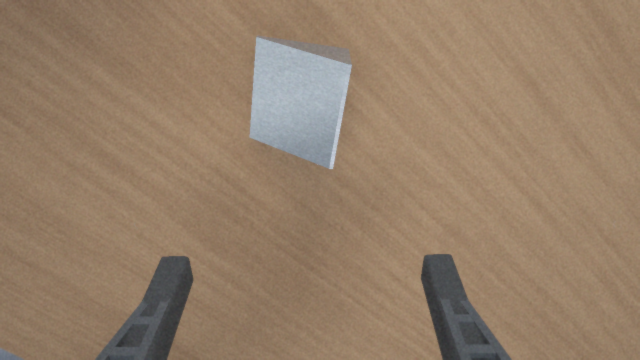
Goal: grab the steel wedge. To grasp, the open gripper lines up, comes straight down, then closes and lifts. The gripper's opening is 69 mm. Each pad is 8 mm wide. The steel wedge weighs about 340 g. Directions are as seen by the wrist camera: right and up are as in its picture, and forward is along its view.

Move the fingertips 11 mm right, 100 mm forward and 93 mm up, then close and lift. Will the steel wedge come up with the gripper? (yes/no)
no

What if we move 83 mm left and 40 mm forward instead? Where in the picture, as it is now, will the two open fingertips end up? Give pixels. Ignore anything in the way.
(9, 248) and (186, 246)

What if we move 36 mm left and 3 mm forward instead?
(78, 266) and (302, 264)
